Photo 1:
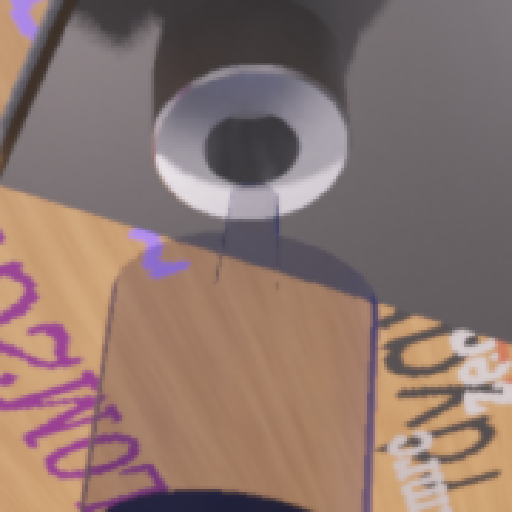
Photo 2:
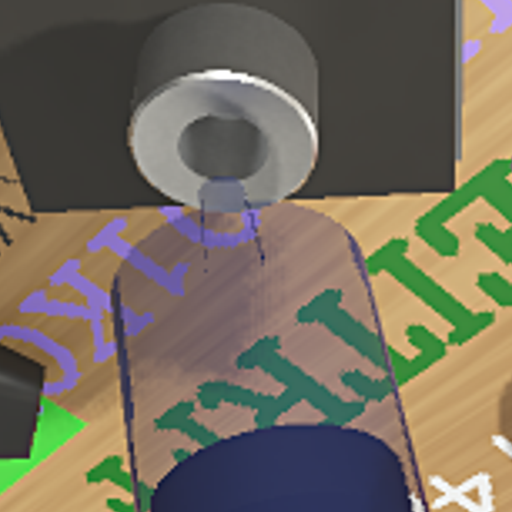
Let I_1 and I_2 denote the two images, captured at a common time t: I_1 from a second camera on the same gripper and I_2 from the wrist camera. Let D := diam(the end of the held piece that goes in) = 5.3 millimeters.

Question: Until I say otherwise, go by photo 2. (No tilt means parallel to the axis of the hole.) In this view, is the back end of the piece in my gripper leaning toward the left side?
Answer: No
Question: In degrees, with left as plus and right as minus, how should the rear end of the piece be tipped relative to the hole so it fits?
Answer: +10°
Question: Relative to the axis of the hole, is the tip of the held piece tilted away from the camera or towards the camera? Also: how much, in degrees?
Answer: 0°
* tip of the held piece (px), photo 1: (254, 197)
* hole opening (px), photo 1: (251, 149)
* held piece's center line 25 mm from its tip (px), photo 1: (231, 448)
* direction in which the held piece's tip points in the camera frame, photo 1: [0.10, -0.89, 0.44]
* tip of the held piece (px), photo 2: (221, 191)
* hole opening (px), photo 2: (223, 149)
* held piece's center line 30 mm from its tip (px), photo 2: (271, 458)
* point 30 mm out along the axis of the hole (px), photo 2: (206, 401)
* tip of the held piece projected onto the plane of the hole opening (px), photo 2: (224, 147)
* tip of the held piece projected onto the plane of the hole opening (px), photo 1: (252, 151)
